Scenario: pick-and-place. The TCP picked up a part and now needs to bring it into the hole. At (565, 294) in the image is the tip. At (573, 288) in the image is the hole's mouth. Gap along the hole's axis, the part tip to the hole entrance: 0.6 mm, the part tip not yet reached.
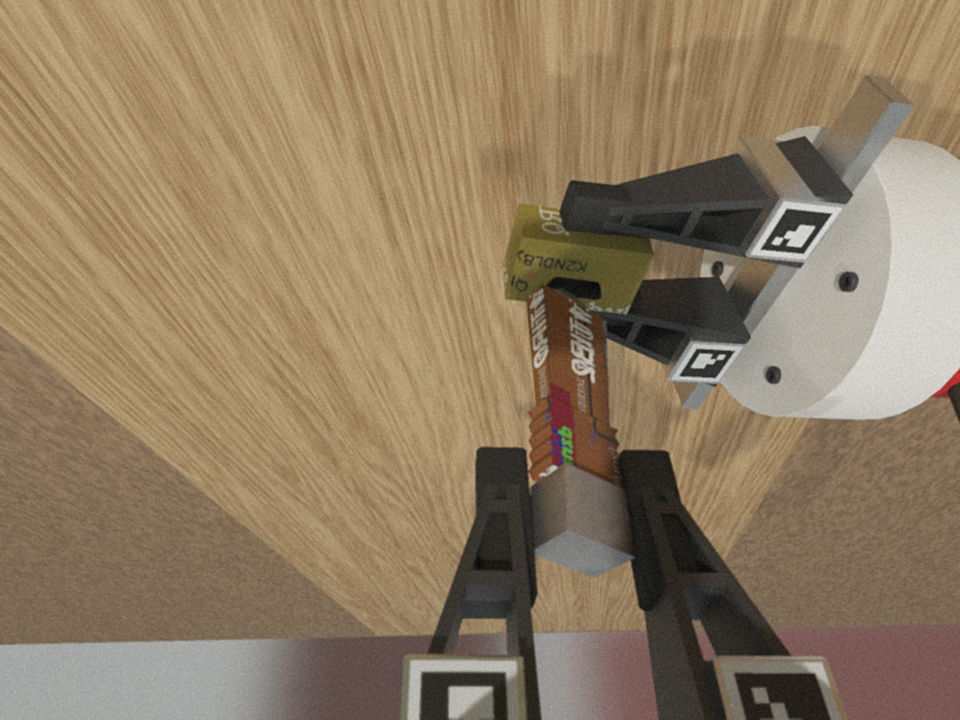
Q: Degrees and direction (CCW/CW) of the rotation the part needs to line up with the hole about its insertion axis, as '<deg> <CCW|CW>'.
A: 24 CCW

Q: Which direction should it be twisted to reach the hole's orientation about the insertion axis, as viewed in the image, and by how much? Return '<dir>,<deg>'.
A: counterclockwise,24

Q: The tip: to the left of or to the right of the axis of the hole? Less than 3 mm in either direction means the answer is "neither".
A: neither

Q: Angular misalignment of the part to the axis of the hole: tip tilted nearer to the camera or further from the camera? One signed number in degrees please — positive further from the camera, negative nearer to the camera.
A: +1

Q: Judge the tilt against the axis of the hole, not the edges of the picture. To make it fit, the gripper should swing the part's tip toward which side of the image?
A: Left

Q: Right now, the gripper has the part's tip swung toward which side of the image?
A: Right

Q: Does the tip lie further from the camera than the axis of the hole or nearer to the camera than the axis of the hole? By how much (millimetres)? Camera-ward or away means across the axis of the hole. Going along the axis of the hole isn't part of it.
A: Further, 1.0 mm

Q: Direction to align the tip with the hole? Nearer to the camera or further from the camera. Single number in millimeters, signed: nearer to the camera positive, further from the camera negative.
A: +1.0
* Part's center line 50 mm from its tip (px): (576, 462)
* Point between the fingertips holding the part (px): (570, 458)
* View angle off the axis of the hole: 43°
